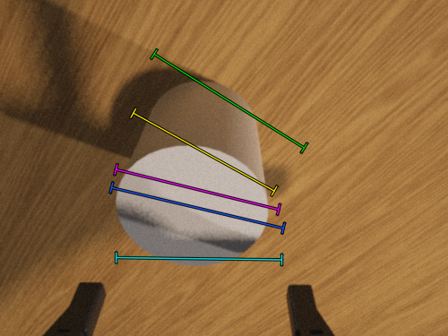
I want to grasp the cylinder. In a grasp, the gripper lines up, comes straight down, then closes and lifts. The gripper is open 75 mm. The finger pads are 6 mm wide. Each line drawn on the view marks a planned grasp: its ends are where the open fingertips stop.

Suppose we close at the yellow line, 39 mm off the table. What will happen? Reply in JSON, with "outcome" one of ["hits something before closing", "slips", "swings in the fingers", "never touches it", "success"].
{"outcome": "success"}
